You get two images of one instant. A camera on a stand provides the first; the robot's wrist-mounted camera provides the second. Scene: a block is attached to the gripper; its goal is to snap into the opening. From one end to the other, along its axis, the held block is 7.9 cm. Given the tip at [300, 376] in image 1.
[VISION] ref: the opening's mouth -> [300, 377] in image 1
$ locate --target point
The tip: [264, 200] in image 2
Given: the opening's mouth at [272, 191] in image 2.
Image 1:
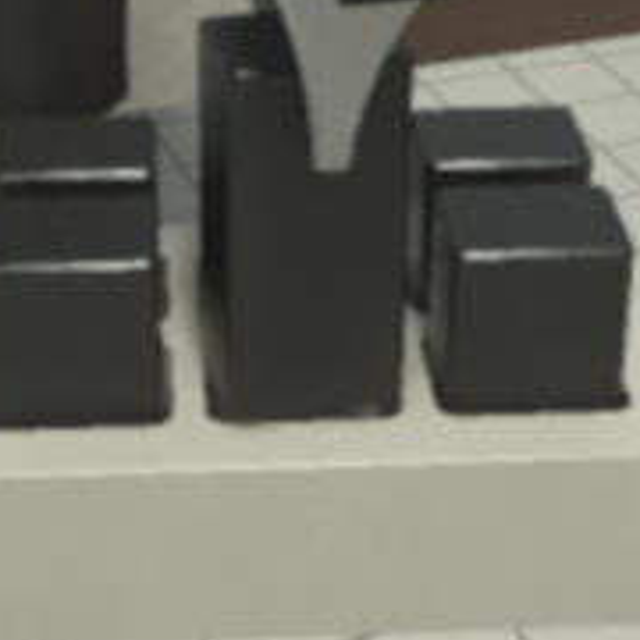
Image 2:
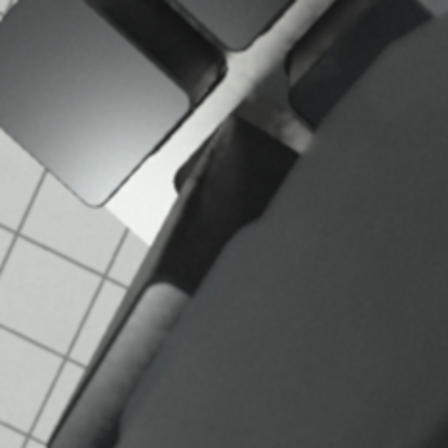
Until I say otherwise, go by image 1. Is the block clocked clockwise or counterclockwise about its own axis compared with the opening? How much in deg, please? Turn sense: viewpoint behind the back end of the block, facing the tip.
counterclockwise, 11.1 degrees
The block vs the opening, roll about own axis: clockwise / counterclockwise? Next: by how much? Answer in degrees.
counterclockwise, 11.1 degrees
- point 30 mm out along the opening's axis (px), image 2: [265, 246]
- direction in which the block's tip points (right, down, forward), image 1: [0.00, 0.91, 0.40]
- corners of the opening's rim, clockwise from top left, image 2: [256, 83], [382, 199], [288, 294], [164, 183]
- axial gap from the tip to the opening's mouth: 1.8 mm
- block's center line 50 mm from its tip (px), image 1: [302, 165]
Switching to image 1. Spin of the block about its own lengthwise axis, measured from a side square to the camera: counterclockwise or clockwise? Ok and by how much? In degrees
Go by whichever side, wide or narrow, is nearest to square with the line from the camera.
counterclockwise, 15.8 degrees
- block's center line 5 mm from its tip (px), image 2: [263, 209]
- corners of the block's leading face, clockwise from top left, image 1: [202, 353], [362, 331], [402, 400], [233, 425]
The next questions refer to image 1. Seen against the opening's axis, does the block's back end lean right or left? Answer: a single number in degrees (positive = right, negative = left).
0.0
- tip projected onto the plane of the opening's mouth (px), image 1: [300, 384]
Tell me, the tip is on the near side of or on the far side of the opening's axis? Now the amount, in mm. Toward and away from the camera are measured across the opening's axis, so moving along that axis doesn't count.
near side, 2.5 mm
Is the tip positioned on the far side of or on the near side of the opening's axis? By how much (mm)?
near side, 2.5 mm
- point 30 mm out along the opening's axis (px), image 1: [301, 254]
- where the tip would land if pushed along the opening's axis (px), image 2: [265, 198]
